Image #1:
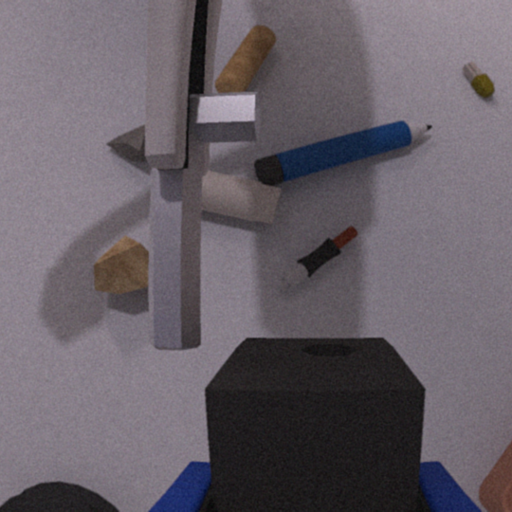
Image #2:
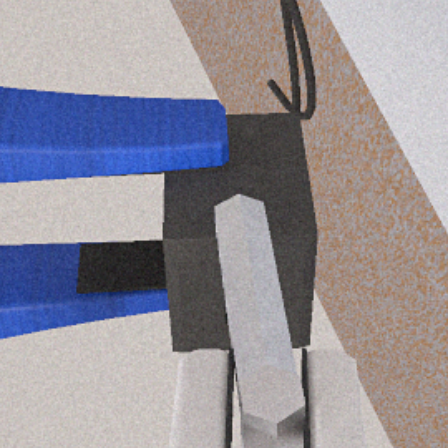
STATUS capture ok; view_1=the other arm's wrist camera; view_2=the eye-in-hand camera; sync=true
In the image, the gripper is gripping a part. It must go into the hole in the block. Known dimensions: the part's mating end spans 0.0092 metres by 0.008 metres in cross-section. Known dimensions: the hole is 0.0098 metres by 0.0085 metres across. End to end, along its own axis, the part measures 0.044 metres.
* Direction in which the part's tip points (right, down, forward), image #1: [0.00, 1.00, -0.04]
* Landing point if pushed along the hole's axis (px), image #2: [238, 211]
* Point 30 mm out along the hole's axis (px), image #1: [329, 167]
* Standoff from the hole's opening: 0.4 mm
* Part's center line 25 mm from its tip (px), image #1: [175, 197]
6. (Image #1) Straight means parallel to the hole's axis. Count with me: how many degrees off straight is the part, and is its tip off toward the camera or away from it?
4 degrees, toward the camera.
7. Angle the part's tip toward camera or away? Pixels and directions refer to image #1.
away
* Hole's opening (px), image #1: [329, 349]
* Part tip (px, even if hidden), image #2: [238, 212]
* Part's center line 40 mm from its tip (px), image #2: [272, 420]
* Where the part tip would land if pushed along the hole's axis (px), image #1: [175, 349]
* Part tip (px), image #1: [174, 346]
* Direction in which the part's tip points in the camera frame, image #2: [-0.13, -0.67, 0.73]
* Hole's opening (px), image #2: [248, 314]
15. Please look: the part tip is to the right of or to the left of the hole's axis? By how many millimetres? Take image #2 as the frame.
Left, 0.5 mm
